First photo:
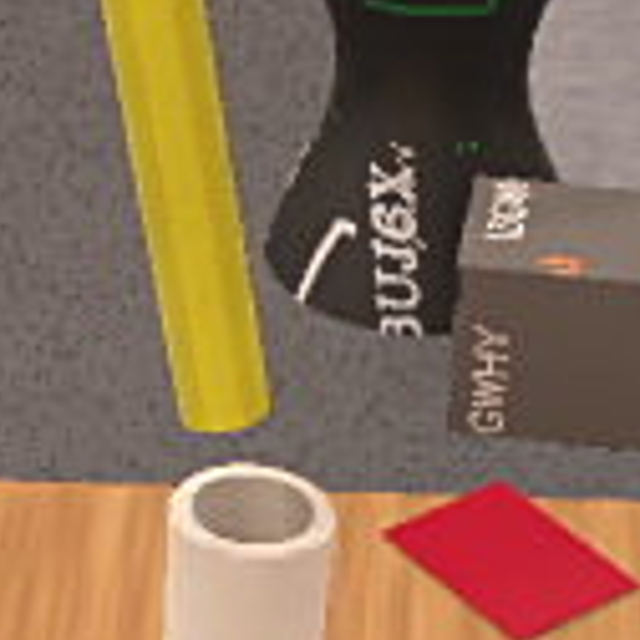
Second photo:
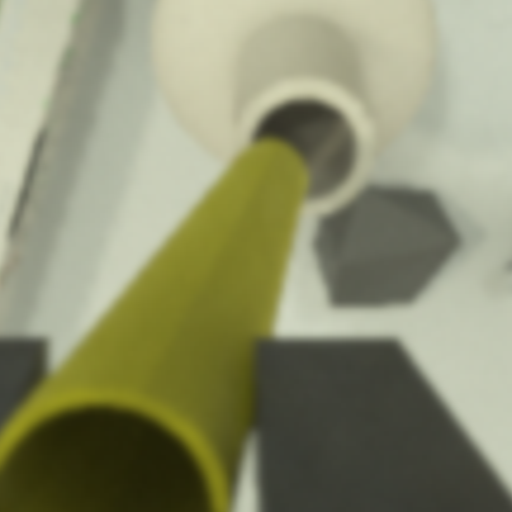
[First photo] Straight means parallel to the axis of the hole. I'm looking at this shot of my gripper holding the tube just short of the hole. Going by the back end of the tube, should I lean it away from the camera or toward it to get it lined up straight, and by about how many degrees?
Toward the camera, 6.9°

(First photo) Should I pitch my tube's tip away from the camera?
Yes.

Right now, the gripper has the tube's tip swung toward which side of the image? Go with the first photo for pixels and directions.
Right

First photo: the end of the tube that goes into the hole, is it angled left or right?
right

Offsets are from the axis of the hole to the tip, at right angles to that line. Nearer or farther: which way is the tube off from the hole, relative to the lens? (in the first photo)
Nearer

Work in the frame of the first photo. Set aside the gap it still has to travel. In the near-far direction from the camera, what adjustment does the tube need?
Move it farther from the camera.

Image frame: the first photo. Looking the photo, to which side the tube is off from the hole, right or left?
Left
